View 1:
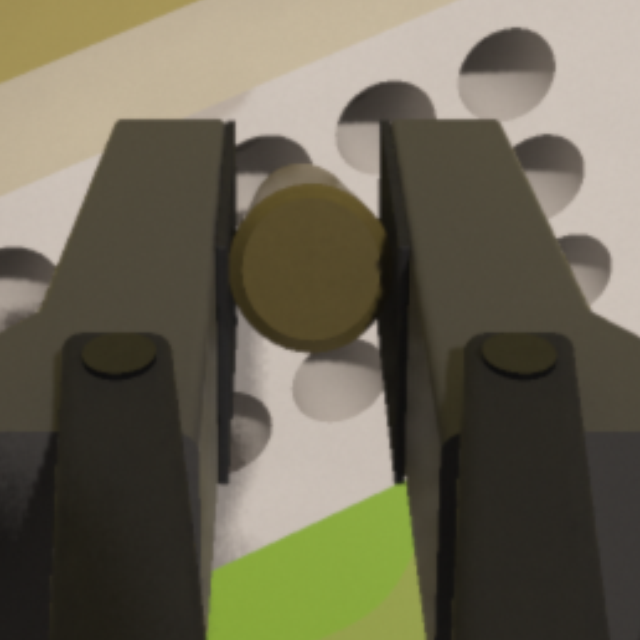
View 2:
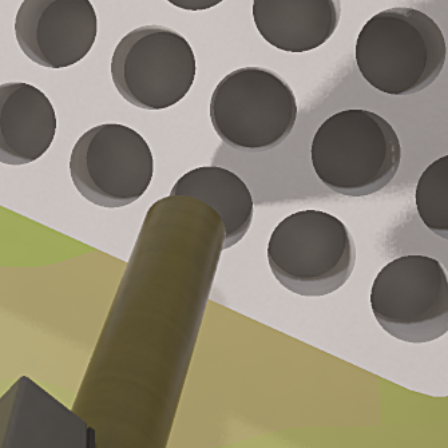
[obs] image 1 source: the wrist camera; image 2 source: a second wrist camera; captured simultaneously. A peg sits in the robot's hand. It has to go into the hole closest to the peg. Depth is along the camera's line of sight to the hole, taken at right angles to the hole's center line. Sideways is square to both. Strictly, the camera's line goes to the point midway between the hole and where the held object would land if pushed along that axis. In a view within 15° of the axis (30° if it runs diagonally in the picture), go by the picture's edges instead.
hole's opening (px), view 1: (262, 182)
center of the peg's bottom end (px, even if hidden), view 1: (301, 215)
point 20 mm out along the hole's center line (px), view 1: (303, 267)
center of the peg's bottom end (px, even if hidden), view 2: (186, 224)
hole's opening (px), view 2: (210, 208)
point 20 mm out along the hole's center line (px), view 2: (205, 221)
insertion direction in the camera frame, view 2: [0.15, 0.00, 0.99]
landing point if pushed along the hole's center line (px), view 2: (190, 215)
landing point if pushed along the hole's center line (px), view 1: (274, 161)

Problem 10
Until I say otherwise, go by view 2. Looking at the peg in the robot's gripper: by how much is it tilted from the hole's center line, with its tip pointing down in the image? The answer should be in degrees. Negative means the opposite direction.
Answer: -32

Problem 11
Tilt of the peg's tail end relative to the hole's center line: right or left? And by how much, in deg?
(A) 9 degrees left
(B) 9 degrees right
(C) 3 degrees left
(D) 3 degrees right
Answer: A

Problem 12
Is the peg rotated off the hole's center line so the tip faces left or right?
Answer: right

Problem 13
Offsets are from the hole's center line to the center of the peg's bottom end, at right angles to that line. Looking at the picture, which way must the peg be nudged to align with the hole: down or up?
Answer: Up

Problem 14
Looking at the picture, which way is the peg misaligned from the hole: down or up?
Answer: Down

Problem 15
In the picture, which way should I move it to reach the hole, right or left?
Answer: right

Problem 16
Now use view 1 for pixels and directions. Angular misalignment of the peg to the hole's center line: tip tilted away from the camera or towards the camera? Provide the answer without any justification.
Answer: away
